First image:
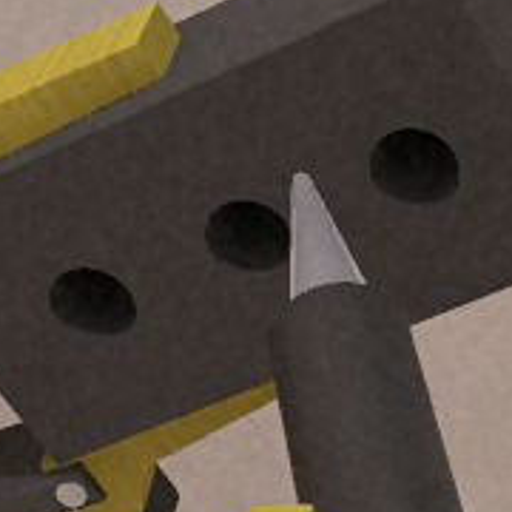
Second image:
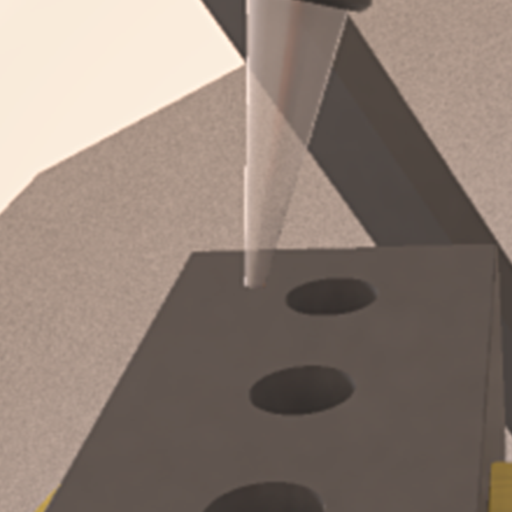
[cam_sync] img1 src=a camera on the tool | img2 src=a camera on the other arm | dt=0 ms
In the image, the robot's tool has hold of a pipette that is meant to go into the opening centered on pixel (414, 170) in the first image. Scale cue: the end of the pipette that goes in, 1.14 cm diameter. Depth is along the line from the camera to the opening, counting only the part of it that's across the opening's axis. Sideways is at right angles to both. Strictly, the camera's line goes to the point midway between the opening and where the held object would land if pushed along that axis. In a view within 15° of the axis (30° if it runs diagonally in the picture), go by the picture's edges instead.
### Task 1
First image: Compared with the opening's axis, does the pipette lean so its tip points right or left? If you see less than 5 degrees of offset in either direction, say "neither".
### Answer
Left
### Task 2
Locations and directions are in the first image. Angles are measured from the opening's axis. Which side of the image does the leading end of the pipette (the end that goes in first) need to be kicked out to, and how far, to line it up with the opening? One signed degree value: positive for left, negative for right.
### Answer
-18.8°
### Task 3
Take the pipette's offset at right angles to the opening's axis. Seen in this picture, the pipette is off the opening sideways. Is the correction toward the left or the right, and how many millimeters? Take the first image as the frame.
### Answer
Toward the right, 13.2 mm
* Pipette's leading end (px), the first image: x=301, y=180
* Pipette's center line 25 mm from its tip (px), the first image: x=328, y=291
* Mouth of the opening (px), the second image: x=331, y=296
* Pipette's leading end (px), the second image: x=254, y=286
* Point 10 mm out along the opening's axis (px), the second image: x=323, y=223
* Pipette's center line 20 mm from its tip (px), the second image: x=280, y=120
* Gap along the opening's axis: 6.7 mm
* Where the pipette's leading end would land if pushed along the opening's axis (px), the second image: x=261, y=336
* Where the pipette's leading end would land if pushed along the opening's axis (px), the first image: x=310, y=158
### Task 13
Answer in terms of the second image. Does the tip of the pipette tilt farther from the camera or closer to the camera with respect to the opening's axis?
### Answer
Closer
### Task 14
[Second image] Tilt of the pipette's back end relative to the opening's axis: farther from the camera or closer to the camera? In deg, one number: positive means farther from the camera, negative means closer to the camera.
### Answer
10.0
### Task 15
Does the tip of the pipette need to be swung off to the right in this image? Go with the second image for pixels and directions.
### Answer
Yes.
